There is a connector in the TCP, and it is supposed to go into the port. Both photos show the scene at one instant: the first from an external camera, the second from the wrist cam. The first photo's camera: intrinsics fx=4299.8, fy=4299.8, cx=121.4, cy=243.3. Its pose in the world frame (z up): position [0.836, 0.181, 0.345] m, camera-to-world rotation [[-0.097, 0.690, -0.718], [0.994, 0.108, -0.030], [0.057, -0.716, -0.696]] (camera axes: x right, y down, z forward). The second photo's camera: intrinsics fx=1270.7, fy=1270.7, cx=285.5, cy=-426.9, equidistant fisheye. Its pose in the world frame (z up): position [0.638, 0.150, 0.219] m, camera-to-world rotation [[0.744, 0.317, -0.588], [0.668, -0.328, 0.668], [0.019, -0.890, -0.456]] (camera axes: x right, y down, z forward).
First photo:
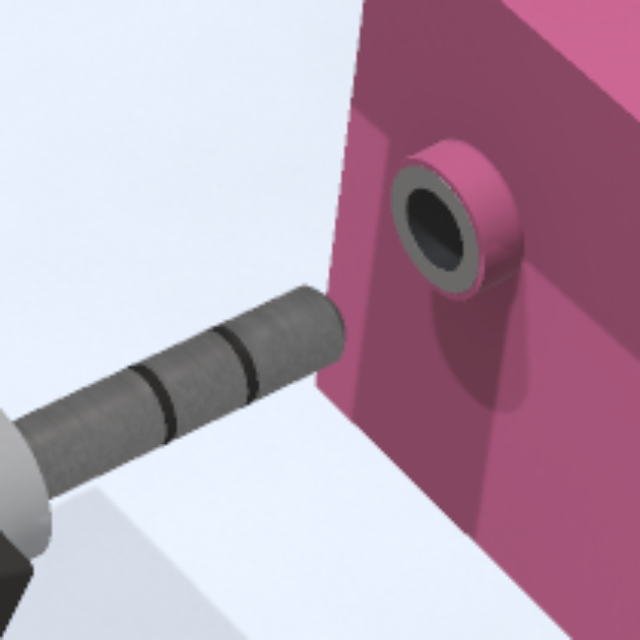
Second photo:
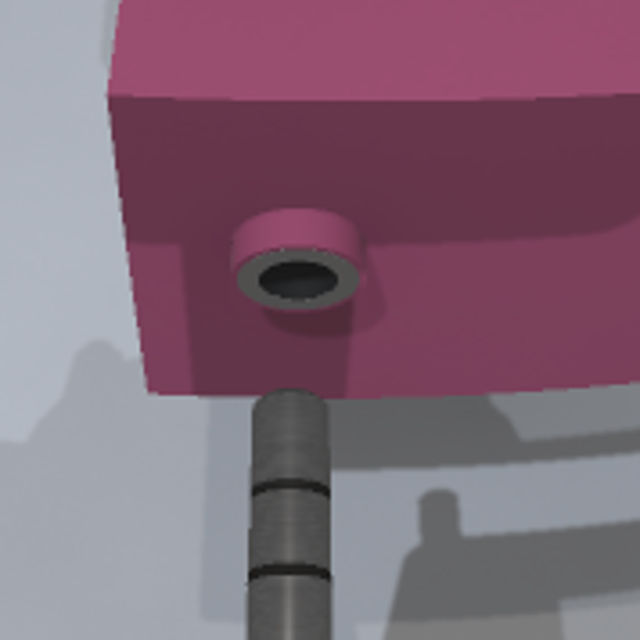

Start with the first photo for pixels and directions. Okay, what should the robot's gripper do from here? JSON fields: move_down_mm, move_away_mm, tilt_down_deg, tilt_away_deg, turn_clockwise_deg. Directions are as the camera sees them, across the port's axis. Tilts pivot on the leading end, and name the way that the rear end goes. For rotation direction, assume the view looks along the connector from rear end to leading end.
{"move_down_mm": -2.6, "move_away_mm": -4.3, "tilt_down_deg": 1, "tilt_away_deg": 1, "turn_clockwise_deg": 0}
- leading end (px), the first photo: x=327, y=319
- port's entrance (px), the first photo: x=434, y=229
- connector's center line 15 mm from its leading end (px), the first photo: x=167, y=395
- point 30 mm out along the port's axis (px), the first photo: x=113, y=386
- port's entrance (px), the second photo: x=298, y=280
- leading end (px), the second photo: x=290, y=399
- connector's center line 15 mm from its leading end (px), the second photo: x=289, y=558
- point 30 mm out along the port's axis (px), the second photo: x=298, y=607
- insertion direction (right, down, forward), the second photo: [0.00, -0.46, 0.89]
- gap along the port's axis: 9 mm
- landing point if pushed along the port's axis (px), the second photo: x=291, y=308
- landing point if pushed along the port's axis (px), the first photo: x=423, y=272
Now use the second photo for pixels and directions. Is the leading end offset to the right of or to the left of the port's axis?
left
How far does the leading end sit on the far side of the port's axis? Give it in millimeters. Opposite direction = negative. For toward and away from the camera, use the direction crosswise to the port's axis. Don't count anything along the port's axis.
+5
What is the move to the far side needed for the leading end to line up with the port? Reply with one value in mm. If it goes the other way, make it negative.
-5
